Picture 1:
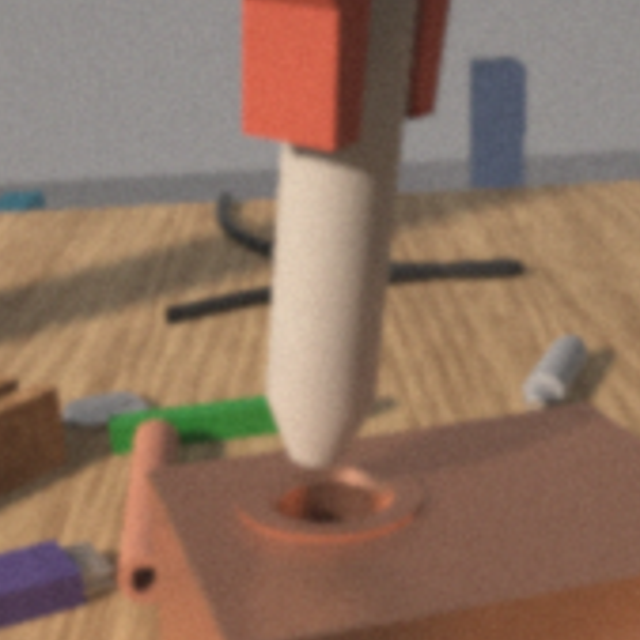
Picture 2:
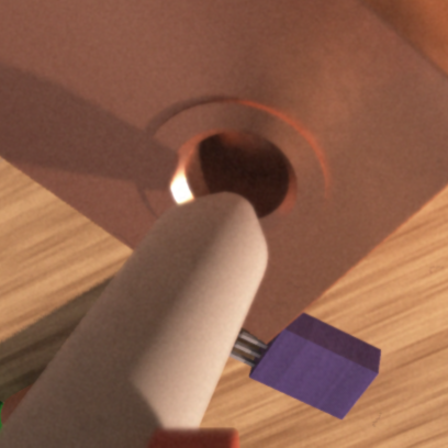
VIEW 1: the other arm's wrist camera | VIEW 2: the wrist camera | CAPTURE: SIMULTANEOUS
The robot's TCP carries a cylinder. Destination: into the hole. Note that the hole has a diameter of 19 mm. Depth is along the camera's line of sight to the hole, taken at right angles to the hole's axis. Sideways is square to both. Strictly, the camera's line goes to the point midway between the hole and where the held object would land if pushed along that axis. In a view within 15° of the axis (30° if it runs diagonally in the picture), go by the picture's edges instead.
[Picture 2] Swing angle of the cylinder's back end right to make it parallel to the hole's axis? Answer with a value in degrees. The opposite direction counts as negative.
3

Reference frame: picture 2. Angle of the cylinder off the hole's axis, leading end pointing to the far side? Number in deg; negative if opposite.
7

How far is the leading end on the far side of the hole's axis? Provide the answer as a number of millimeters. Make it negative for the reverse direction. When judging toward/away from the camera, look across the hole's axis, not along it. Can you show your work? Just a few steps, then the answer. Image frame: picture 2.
Picture 2: leading end at (227,217), hole at (234,183)
Picture 1: leading end at (316,454), hole at (329,494)
Let g be the gap along the axis, d the offset away from picture 2's camera, and s the offset to the right in picture 2
s ≈ 1.5 mm
In picture 2 it looks 5.7 mm out along the axis: 0.59 g + 0.81 d - 0.01 s = 5.7
In picture 1 it looks 7.1 mm out along the axis: 0.91 g + 0.35 d - 0.24 s = 7.1
Solving: g = 7.6 mm, d = 1.5 mm
Final answer: 1.5

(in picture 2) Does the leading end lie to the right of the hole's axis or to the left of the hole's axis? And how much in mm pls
right, 1.5 mm
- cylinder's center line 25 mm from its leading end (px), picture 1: (327,321)
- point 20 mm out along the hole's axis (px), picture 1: (325,388)
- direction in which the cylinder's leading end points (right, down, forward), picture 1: [-0.05, 0.91, 0.41]
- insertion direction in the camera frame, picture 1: [0.06, 0.94, 0.34]
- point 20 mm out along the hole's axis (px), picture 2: (200,254)
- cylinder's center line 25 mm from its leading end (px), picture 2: (178,302)
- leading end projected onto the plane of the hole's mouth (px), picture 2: (238,192)
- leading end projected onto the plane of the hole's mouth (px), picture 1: (318,494)
